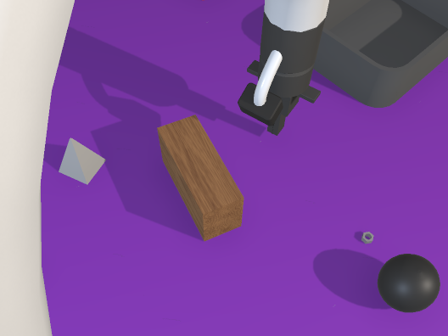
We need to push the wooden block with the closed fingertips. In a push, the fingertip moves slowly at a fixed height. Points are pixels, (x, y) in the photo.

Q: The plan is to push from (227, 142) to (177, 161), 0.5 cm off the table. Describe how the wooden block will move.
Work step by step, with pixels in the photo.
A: In the photo, it goes mostly left.
The center of mass is at (199, 177). Projected to the push's height, it's at (200, 190).
The push's line passes above the center of mass.
Pushing left, above the center of mass, turns it counterclockwise.
Answer: It slides, and turns counterclockwise by about 30° (seen from above).
